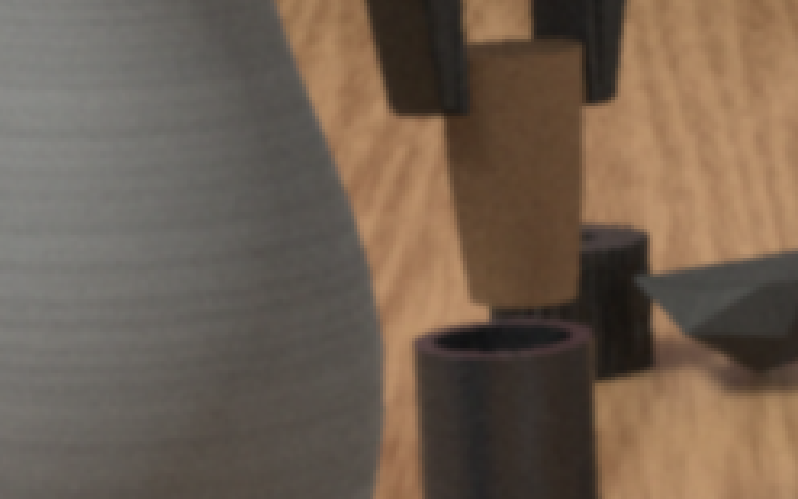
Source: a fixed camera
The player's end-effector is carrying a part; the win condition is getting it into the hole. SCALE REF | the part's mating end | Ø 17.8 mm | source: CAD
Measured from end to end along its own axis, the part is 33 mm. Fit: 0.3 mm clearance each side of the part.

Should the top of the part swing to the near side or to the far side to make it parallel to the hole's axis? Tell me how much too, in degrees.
0 degrees

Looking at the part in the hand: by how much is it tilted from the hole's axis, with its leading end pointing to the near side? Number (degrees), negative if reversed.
0

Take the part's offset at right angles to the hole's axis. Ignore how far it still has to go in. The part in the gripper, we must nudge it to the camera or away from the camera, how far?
Away from the camera, 3.9 mm.

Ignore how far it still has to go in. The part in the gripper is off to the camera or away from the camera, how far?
To the camera, 3.9 mm.

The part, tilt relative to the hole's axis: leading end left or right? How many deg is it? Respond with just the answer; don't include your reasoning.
0 degrees

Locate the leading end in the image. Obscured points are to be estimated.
(523, 296)

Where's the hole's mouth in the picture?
(502, 338)

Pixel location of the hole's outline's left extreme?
(432, 341)

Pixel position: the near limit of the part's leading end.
(524, 307)

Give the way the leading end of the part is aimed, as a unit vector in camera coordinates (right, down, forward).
[0.05, 0.99, 0.09]

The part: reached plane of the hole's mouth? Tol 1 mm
No

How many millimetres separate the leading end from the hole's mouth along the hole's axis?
6.1 mm

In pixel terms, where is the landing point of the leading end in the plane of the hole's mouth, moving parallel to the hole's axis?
(525, 343)

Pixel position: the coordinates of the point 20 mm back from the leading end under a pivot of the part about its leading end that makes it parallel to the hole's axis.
(515, 145)
